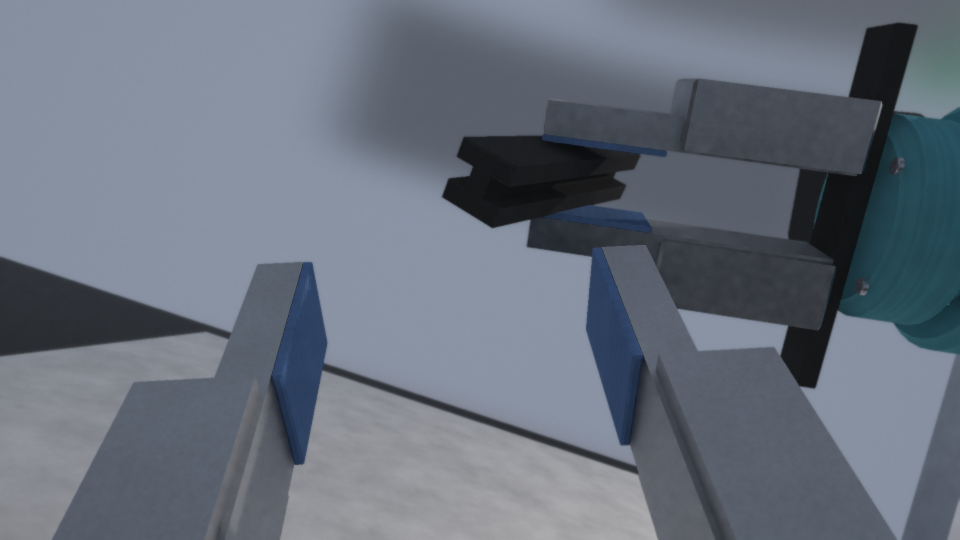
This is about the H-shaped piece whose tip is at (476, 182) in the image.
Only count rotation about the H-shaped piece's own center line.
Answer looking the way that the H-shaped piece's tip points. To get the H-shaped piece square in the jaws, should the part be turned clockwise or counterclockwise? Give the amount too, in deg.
15.8° clockwise
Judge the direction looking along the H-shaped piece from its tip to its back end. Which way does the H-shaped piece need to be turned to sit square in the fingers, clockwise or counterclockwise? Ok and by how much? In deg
15.8° counterclockwise
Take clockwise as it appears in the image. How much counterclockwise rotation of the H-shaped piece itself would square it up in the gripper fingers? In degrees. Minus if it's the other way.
15.8
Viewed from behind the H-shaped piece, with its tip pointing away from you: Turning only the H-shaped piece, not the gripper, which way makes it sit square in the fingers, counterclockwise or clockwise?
clockwise
